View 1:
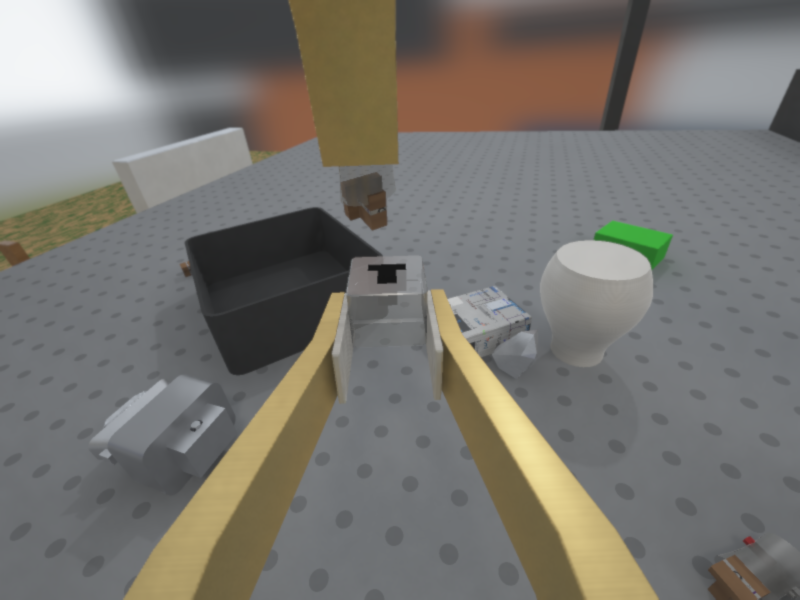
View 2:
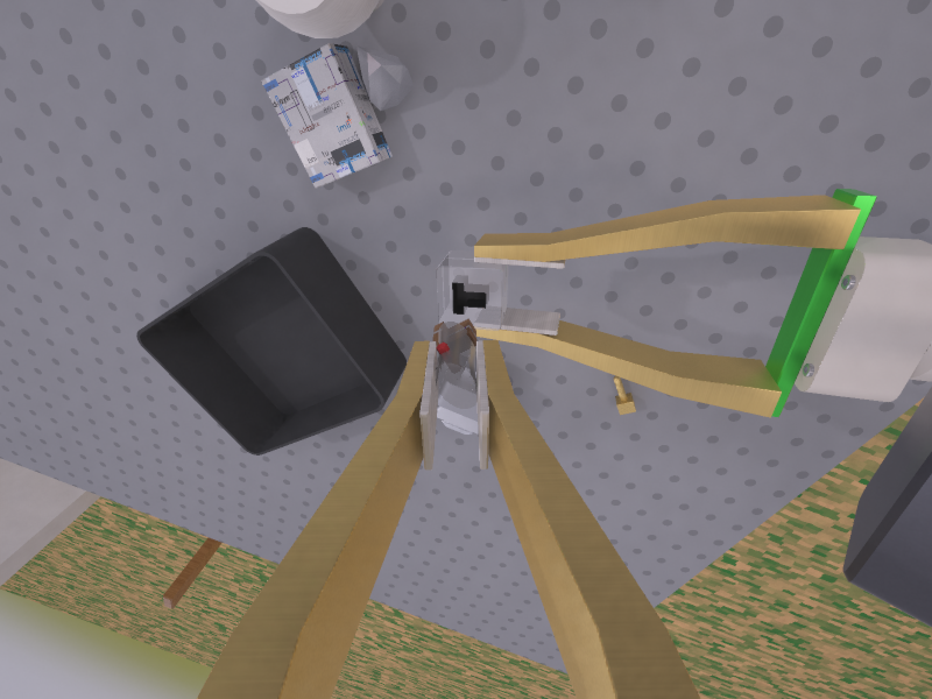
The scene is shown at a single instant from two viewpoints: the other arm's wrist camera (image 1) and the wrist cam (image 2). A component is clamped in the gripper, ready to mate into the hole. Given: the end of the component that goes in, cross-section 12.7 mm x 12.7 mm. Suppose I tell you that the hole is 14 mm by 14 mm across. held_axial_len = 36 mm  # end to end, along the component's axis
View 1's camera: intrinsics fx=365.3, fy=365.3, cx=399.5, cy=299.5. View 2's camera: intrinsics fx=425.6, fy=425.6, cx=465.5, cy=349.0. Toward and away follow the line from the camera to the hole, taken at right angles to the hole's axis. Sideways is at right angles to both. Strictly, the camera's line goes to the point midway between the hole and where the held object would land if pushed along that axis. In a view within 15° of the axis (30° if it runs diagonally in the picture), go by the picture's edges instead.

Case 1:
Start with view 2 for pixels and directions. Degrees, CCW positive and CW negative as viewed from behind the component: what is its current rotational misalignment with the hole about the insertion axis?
28°
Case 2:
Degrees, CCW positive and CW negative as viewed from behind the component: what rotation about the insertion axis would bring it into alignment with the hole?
-28°
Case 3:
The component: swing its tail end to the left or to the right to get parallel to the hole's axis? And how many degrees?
11 deg left
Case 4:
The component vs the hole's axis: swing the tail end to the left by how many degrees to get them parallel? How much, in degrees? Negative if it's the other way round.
+11
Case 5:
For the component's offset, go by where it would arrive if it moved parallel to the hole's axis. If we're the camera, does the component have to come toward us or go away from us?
toward us
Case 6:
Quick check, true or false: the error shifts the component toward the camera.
False
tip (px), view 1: [370, 219]
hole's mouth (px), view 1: [386, 273]
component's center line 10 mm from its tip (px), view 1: [368, 191]
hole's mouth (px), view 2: [469, 299]
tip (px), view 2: [457, 331]
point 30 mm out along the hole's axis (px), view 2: [453, 332]
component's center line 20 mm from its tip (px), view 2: [457, 358]
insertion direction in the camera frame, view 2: [0.19, -0.48, 0.85]
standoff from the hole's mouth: 20.1 mm
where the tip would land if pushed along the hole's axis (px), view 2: [467, 309]
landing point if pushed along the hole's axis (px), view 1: [374, 273]
